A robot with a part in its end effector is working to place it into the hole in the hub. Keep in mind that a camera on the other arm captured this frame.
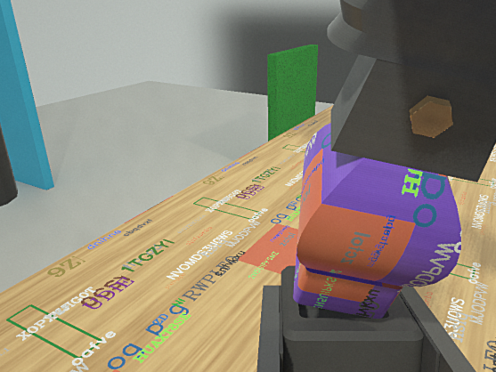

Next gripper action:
Swing the part's rear end 15 degrees left and 29 degrees farther from the camera, pivoting on its tip. Twist it 2 degrees counterclockwise, as seen from its rear end. Move the part 0.6 mm right and 5.0 mm farther from the camera. Then push it straight in.

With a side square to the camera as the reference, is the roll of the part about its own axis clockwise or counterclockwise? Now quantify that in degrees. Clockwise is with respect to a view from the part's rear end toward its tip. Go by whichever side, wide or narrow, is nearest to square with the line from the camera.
21 degrees counterclockwise
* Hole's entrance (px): (338, 297)
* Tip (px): (337, 275)
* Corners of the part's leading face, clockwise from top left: (298, 236), (373, 251), (380, 319), (293, 303)
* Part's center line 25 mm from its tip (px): (375, 196)
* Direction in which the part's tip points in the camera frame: [-0.19, 0.72, 0.67]
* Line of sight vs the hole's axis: 64 degrees
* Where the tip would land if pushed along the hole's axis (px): (335, 306)
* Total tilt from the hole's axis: 32 degrees
